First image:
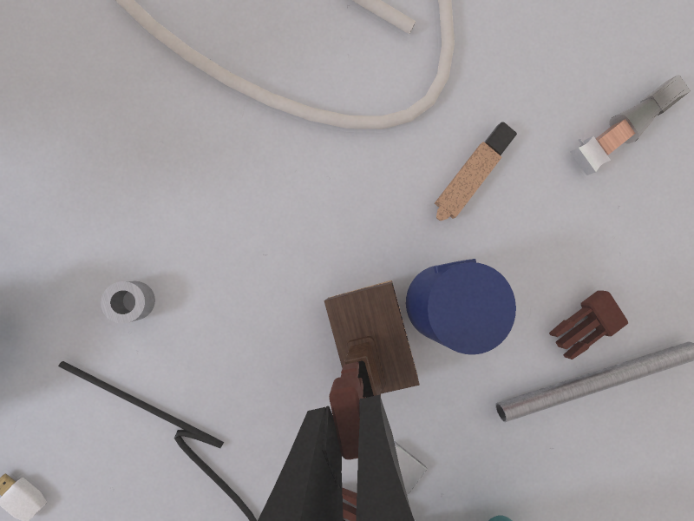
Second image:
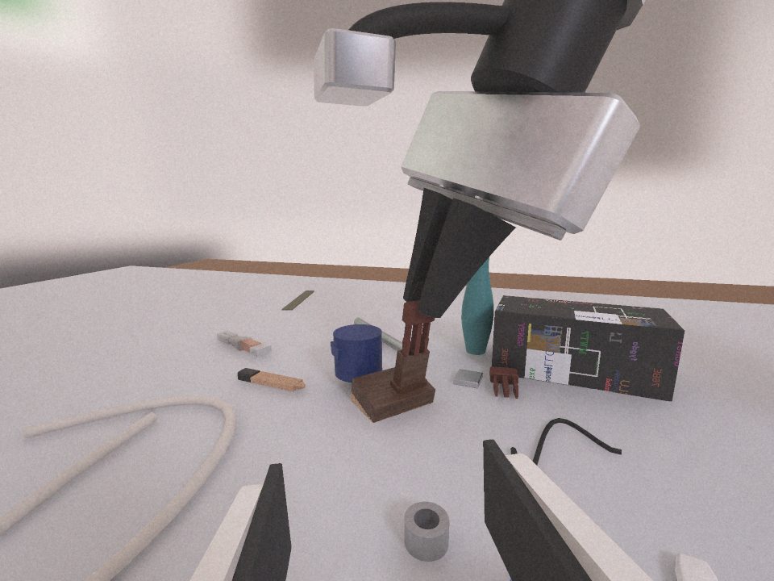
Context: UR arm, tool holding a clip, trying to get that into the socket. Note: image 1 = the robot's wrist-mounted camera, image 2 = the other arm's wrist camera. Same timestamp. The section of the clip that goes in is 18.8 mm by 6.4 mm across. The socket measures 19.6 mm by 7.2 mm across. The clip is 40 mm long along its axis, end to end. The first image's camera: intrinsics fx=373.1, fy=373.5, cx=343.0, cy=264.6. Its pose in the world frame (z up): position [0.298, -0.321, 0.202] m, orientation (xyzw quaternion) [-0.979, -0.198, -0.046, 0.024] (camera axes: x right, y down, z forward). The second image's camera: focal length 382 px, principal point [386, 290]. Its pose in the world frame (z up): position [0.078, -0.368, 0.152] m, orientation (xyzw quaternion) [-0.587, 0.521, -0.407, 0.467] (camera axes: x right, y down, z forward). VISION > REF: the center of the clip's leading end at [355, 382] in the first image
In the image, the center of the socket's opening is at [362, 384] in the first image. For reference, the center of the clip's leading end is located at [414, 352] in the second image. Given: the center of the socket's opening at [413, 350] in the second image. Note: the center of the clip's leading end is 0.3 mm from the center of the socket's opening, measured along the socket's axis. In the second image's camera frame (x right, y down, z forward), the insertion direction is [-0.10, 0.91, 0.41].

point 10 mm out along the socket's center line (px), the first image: [360, 393]
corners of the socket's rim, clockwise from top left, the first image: [347, 364], [364, 360], [376, 405], [359, 409]
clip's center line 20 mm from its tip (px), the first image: [352, 401]
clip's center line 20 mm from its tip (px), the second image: [417, 328]
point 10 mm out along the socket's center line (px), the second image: [415, 338]
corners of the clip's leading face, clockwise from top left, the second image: [401, 352], [421, 348], [426, 352], [406, 357]
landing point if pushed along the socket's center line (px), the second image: [414, 353]
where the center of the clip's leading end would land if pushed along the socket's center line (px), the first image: [355, 382]
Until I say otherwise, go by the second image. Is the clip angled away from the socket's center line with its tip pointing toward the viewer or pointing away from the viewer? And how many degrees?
toward, 2°
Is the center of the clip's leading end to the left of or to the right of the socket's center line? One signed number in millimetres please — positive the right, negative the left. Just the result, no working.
+0.5
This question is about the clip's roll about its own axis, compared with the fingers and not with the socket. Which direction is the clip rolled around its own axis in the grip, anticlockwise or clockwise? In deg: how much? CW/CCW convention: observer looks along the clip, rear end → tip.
clockwise, 3°
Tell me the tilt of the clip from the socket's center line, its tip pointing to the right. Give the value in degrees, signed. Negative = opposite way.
+1
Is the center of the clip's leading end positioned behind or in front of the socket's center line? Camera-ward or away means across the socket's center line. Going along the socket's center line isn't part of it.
in front
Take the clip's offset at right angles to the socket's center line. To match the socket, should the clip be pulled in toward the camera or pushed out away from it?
Pushed out
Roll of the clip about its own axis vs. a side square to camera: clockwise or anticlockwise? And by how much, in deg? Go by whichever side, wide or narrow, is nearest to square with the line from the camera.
anticlockwise, 35°
